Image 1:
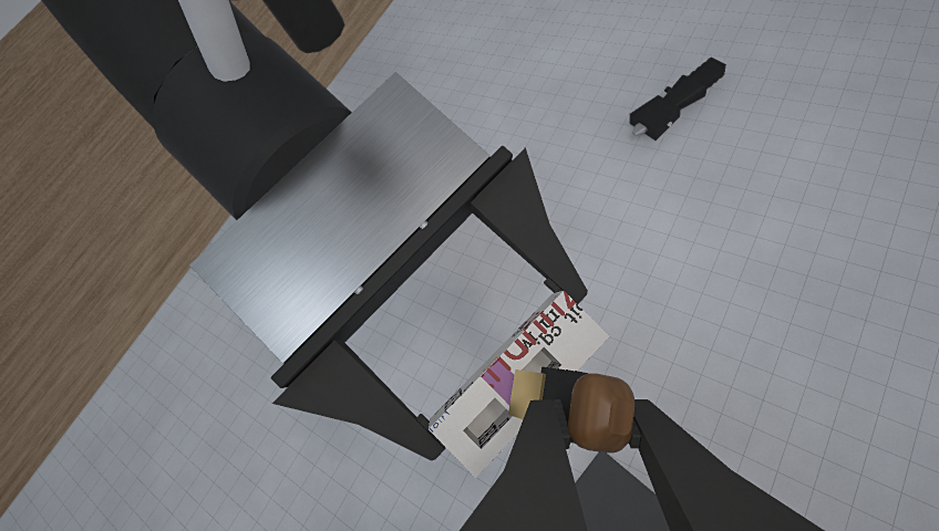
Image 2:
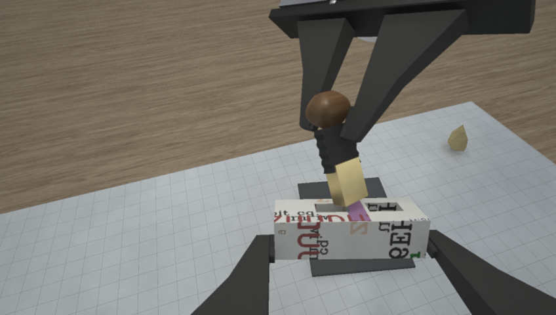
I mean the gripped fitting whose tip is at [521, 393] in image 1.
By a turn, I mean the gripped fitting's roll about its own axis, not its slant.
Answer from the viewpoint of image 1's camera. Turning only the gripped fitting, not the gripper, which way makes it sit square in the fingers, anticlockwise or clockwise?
anticlockwise
